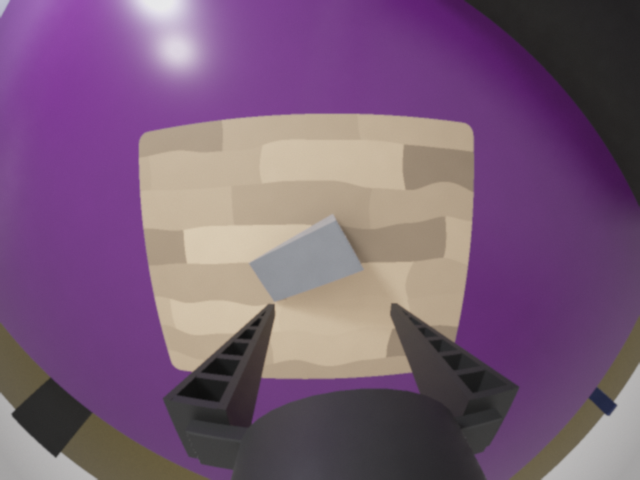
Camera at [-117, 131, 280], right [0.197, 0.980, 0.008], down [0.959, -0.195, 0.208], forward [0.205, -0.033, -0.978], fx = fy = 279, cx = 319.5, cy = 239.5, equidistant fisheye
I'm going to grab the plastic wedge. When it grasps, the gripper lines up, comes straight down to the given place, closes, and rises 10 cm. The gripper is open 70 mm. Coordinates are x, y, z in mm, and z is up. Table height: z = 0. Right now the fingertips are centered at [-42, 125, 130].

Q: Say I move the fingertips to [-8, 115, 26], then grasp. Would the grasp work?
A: No.

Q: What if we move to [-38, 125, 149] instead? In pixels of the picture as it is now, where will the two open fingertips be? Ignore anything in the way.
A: [272, 331] and [399, 330]

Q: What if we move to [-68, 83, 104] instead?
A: [214, 267] and [314, 270]
